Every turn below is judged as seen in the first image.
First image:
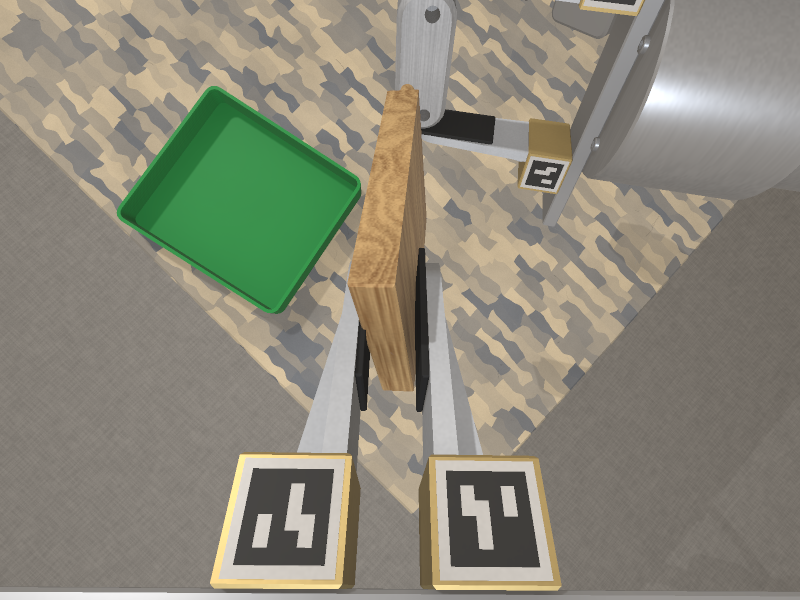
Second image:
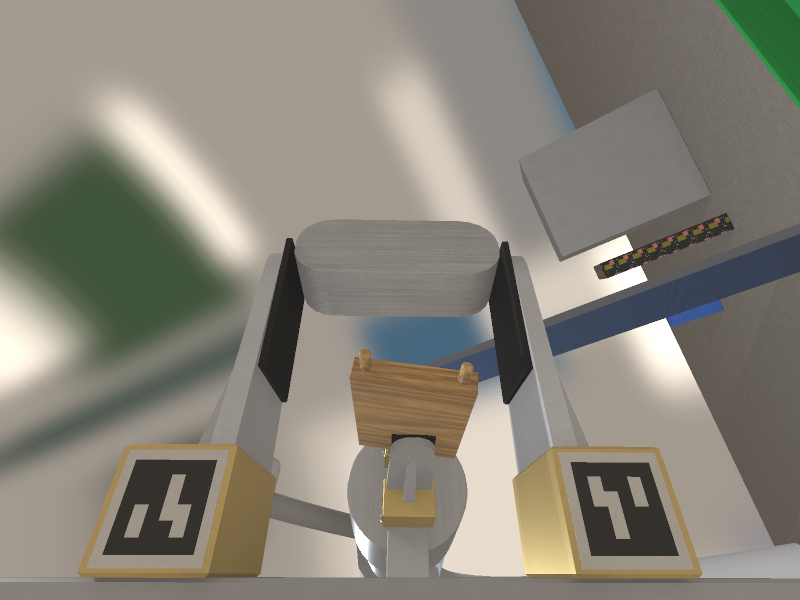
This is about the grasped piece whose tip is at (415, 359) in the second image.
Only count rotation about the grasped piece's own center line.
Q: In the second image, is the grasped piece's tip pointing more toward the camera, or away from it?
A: Toward

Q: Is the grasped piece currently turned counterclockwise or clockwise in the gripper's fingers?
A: Counterclockwise
